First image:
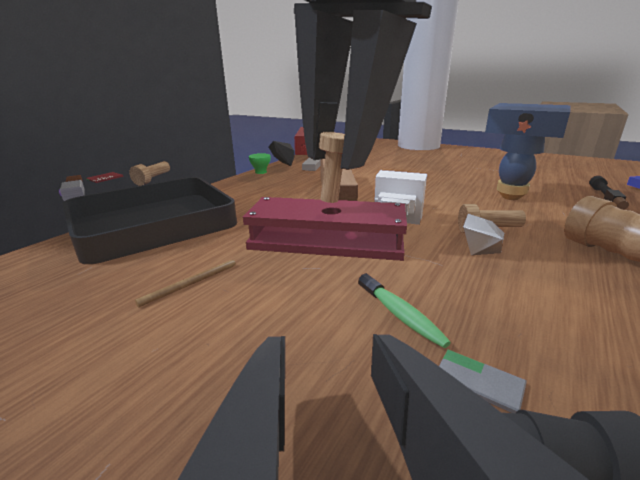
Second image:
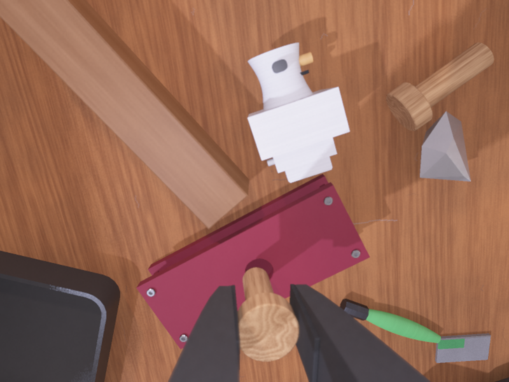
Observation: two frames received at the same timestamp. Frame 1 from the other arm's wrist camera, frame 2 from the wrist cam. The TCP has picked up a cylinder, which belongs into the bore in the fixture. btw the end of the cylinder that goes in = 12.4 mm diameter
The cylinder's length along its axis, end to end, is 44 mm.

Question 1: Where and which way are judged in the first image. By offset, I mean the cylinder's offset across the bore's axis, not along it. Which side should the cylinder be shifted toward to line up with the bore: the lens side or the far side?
the lens side
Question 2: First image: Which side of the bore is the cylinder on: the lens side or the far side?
the far side
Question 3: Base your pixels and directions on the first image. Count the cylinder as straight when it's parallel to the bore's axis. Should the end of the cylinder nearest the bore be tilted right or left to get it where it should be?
right
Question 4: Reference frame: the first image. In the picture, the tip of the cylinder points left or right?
left
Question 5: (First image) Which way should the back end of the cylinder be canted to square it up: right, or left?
It should be canted left.
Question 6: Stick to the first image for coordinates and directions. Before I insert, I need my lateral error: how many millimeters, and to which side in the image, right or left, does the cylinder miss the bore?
1 mm, left
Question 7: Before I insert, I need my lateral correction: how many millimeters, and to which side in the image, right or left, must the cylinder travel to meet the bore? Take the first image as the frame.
1 mm, right
